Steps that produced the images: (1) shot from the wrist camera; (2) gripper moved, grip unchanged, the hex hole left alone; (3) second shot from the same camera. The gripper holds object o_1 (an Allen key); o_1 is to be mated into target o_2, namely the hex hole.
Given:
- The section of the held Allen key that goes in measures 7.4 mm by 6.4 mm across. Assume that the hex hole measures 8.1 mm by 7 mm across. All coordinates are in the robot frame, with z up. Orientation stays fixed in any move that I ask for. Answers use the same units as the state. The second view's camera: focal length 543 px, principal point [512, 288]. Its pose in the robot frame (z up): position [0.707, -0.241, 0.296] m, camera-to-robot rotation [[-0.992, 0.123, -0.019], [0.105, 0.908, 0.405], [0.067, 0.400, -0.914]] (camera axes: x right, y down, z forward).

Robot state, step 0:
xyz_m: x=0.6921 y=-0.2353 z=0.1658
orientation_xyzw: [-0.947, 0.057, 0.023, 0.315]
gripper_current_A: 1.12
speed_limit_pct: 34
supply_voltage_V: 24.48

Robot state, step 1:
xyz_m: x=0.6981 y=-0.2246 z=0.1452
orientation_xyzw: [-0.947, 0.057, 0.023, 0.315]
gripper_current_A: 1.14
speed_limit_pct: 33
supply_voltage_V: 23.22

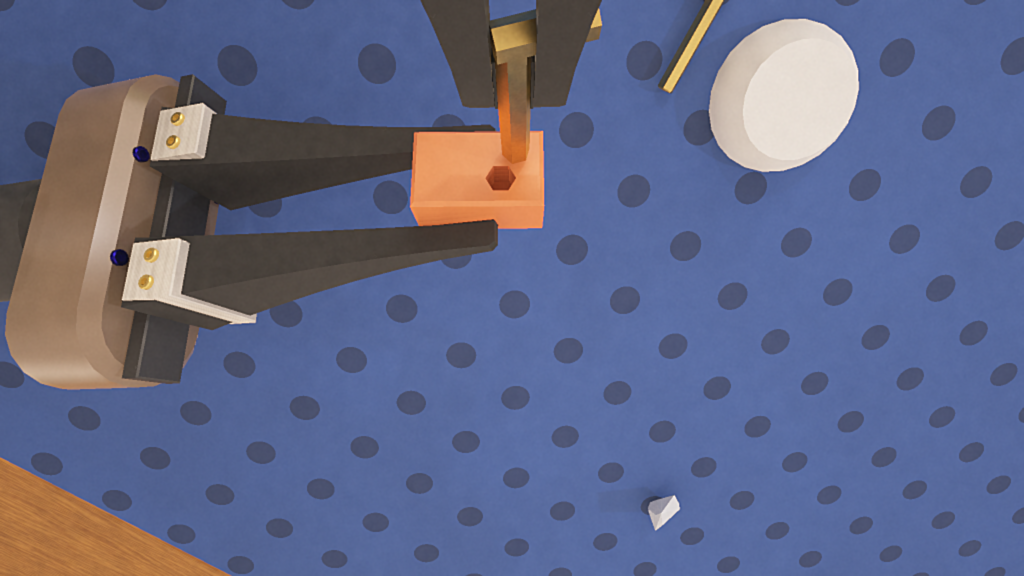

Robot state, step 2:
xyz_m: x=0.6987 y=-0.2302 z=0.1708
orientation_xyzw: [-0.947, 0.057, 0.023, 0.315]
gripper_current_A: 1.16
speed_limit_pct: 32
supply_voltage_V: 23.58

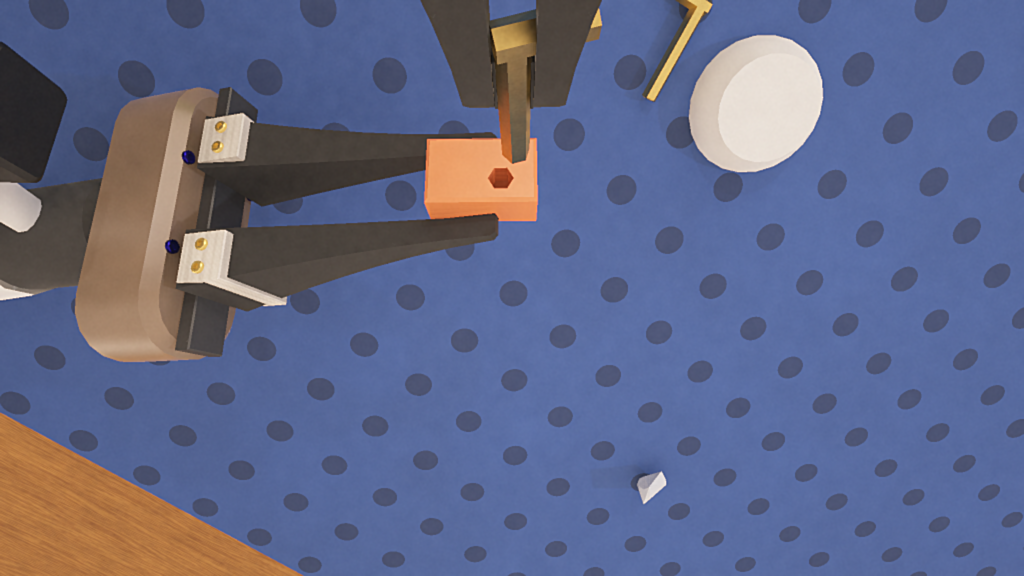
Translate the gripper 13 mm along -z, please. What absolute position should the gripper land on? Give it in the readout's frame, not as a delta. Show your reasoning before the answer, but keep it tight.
Now at x=0.6987 y=-0.2302 z=0.1708
Move by x=0.0000 y=0.0000 z=-0.0130
x: 0.6987 + 0.0000 = 0.6987
y: -0.2302 + 0.0000 = -0.2302
z: 0.1708 - 0.0130 = 0.1578
Answer: x=0.6987 y=-0.2302 z=0.1578

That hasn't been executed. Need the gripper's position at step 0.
x=0.6921 y=-0.2353 z=0.1658
